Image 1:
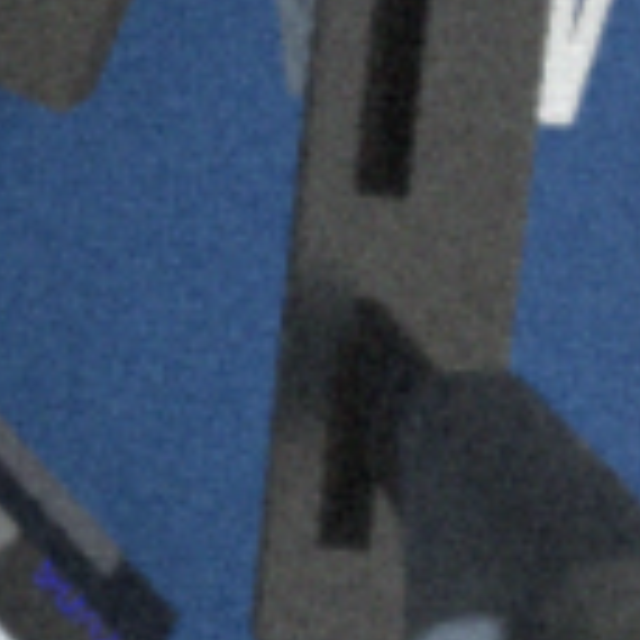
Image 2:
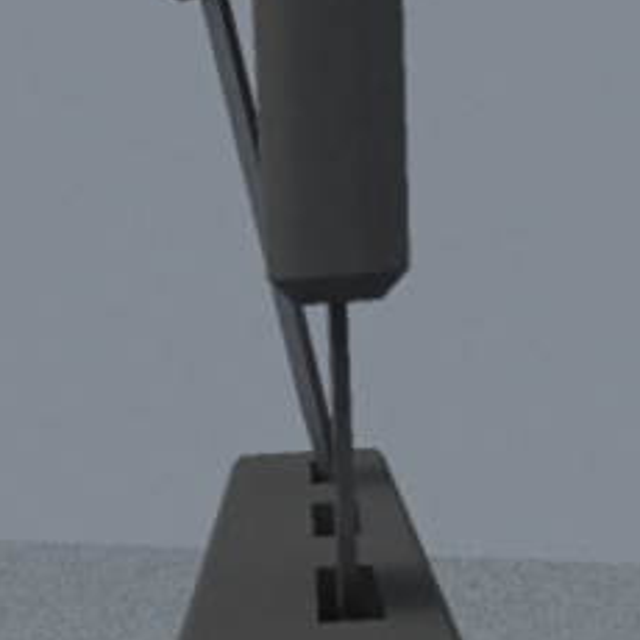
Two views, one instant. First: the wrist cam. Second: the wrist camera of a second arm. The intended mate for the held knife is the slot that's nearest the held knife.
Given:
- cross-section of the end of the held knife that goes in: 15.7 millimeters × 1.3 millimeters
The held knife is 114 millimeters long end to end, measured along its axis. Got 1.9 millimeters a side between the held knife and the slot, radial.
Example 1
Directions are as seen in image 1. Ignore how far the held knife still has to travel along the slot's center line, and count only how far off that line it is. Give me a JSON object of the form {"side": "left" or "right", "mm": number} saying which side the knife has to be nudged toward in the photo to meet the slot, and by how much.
{"side": "left", "mm": 0.9}

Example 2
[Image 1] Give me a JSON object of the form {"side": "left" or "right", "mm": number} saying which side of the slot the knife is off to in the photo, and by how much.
{"side": "right", "mm": 0.9}

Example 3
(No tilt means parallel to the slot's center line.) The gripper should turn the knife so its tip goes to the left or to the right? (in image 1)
So the tip goes to the right.

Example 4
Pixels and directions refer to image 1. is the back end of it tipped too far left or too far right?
right

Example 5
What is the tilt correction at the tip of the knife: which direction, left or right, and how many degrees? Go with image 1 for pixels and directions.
Right, 11°

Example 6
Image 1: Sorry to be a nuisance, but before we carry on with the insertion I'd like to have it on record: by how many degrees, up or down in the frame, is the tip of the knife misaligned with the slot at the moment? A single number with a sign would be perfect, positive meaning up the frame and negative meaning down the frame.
+2°

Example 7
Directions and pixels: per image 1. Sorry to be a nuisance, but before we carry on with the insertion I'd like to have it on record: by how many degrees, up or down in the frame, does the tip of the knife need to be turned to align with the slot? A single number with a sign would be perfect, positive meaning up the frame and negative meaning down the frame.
-2°

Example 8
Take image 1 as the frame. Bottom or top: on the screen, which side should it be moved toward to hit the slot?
bottom

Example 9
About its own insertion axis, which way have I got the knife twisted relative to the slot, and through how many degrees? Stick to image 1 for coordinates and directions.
Counterclockwise, through 8 degrees.

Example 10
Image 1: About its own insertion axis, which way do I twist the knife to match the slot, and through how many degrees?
Clockwise, through 8 degrees.
